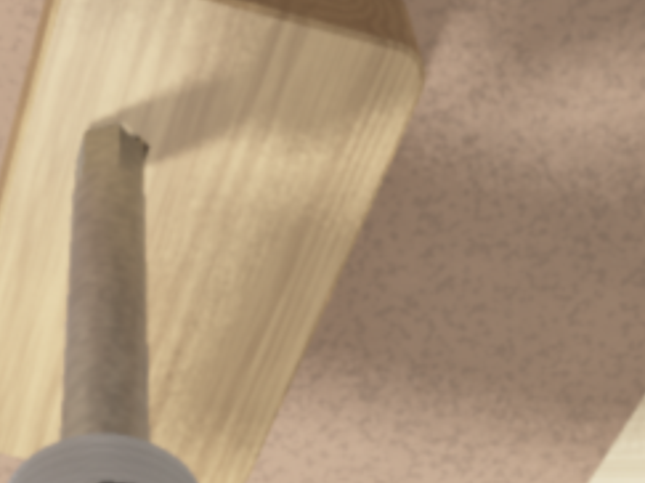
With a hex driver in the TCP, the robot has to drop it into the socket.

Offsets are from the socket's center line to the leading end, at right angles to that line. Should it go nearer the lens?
No
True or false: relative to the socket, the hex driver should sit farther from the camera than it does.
True
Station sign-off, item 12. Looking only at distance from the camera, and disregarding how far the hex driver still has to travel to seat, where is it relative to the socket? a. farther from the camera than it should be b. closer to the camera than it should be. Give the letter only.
b
